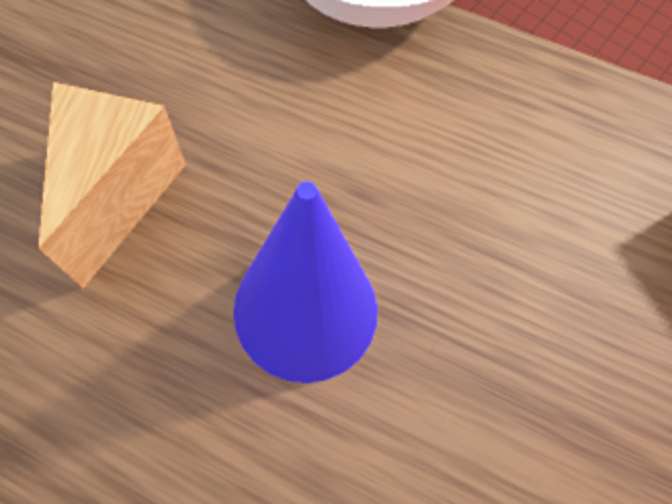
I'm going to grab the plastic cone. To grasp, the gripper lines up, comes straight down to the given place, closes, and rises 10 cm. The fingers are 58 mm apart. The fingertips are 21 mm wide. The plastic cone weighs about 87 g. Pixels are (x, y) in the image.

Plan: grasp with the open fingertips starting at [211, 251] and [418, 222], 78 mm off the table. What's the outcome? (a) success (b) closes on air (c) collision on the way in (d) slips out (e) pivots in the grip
a
